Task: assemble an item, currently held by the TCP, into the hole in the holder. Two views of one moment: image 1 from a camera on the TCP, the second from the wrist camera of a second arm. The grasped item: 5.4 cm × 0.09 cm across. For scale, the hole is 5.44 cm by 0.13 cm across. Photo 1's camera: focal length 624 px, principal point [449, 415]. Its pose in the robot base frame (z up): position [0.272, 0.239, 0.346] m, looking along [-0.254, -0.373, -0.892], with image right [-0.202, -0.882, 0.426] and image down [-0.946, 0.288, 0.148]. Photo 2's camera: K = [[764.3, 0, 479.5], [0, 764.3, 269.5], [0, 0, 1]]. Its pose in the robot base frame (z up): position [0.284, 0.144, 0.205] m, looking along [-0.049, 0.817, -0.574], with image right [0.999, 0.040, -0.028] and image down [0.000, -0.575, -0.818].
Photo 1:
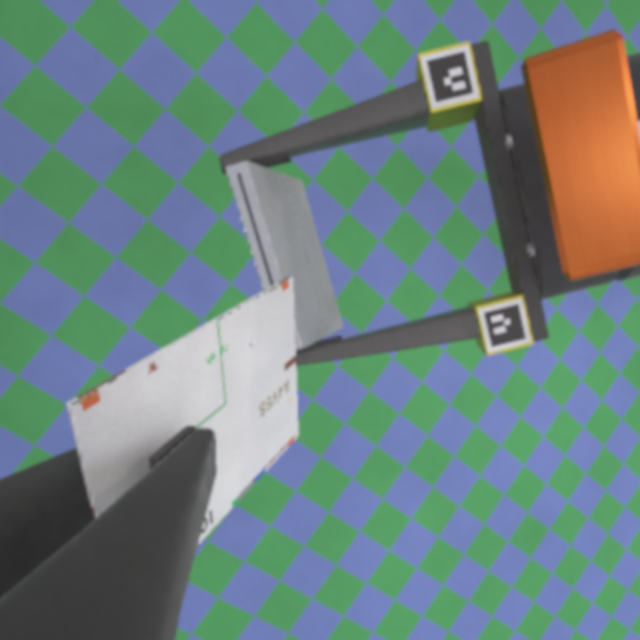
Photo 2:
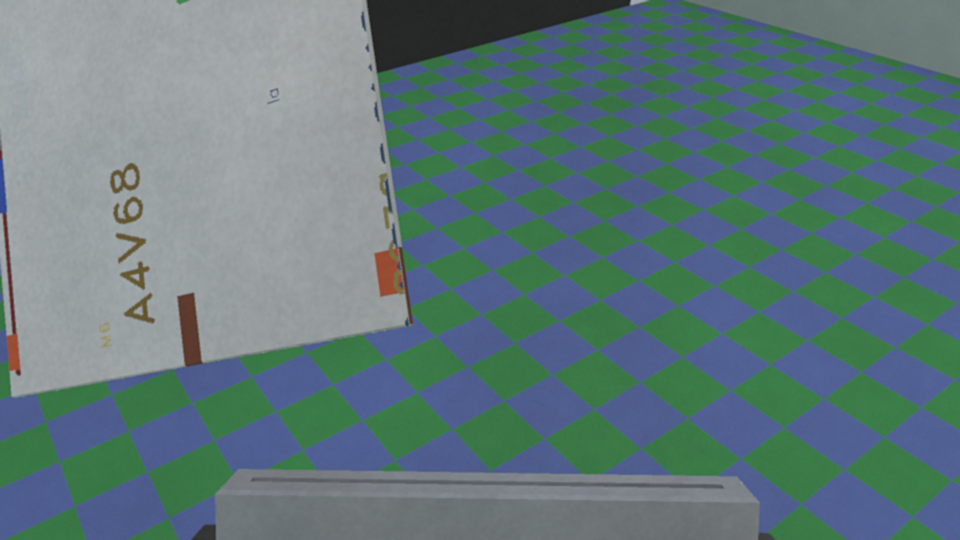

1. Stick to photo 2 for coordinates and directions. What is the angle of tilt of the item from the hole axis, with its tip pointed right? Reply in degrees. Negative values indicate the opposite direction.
7
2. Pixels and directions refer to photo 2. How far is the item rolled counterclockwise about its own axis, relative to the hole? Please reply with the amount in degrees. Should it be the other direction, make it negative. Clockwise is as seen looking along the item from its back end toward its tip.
-21
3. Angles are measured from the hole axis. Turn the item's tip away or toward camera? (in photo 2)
away
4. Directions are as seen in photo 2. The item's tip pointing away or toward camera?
toward
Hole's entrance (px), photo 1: [264, 260]
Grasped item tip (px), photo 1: [294, 360]
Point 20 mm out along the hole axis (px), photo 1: [240, 261]
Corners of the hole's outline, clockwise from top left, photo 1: [237, 177], [241, 176], [290, 339], [287, 339]
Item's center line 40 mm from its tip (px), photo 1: [225, 419]
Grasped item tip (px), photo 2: [189, 366]
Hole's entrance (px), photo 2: [486, 482]
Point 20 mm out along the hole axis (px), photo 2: [488, 311]
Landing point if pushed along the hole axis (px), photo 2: [193, 495]
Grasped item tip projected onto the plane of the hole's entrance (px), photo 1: [308, 353]
